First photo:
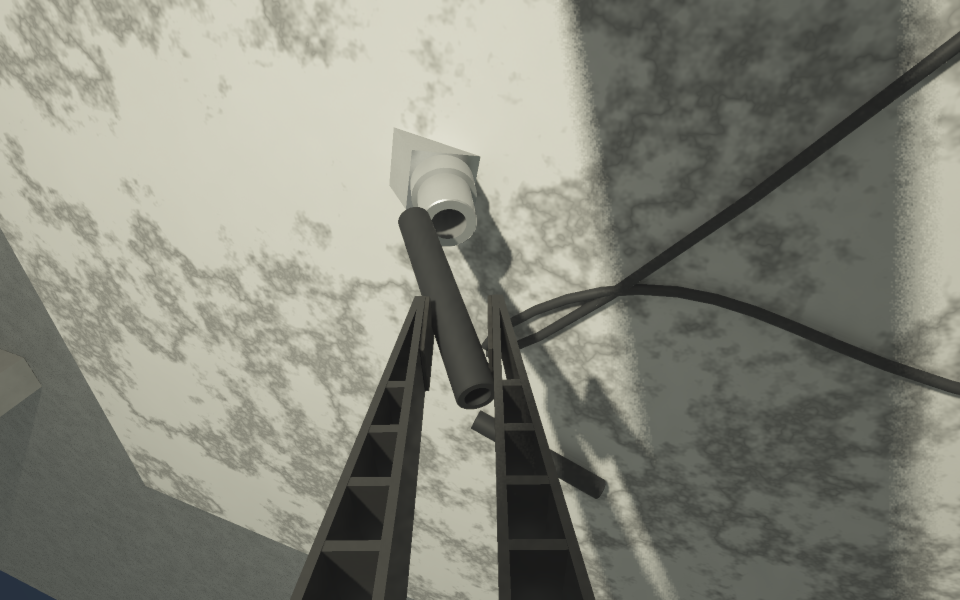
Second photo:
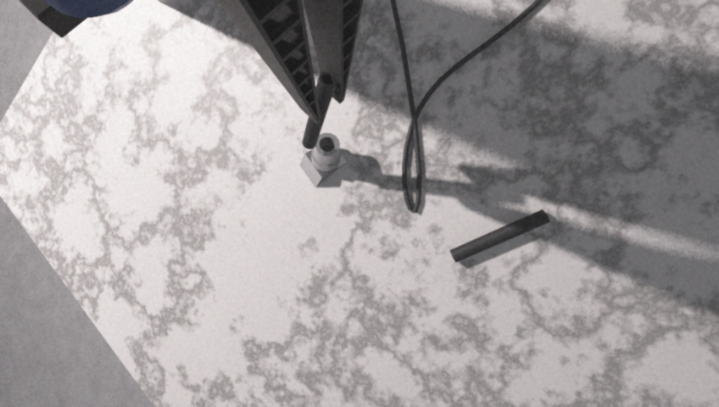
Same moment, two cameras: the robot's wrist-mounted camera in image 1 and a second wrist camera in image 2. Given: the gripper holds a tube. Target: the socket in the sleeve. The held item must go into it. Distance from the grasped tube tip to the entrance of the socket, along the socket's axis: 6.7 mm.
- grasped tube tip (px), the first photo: (414,220)
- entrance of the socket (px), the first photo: (448,224)
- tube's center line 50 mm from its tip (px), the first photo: (457,339)
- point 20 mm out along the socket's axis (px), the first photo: (454,262)
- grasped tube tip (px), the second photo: (309,142)
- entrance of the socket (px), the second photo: (327,144)
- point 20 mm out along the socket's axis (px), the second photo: (328,131)
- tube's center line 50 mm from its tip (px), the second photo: (321,99)
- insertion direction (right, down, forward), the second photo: [-0.13, 0.26, 0.96]
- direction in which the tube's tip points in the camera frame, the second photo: [-0.28, 0.33, 0.90]
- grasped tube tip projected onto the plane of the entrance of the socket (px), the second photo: (309,147)
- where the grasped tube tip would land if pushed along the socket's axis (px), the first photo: (413,208)
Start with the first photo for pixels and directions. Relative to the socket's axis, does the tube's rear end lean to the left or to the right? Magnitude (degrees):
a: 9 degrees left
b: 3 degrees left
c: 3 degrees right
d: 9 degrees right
d
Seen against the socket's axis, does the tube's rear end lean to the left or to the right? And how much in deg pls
right, 9 degrees
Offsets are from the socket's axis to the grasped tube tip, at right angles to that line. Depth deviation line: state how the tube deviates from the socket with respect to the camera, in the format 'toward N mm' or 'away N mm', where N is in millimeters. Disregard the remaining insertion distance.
toward 7.5 mm
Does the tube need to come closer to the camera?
No.
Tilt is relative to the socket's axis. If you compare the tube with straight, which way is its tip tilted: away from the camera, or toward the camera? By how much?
Toward the camera, 3 degrees
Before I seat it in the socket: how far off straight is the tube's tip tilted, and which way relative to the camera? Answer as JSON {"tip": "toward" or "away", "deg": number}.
{"tip": "toward", "deg": 3}
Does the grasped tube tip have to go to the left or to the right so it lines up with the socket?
right
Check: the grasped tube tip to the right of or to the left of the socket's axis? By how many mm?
left, 10.6 mm
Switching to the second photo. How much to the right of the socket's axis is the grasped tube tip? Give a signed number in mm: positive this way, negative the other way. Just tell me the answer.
-12.7
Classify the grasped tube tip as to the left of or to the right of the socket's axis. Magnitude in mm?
left, 12.7 mm
